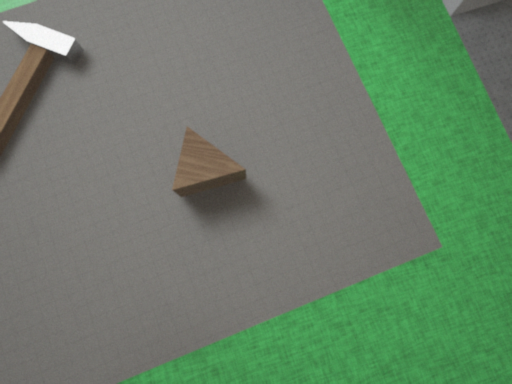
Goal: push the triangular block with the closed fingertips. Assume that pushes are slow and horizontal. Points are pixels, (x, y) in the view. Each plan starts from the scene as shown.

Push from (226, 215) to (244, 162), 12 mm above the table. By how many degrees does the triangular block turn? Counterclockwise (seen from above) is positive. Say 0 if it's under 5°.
45

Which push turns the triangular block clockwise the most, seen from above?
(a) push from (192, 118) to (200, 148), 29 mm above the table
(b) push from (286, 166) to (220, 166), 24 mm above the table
(b)

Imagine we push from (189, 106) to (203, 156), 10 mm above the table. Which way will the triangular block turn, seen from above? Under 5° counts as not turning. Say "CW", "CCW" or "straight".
CCW
